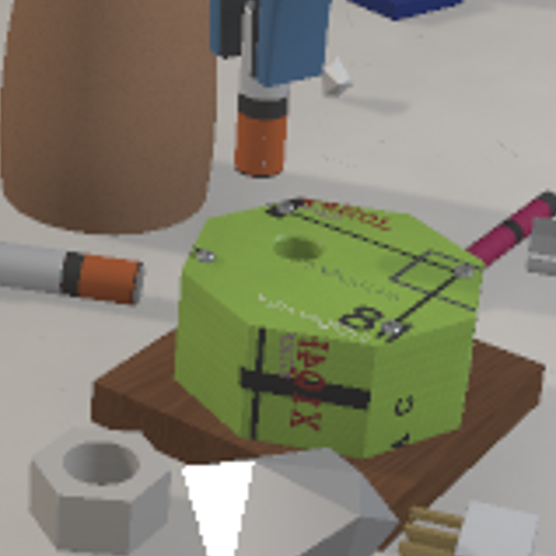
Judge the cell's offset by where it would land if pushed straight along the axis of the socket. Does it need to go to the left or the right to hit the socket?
right
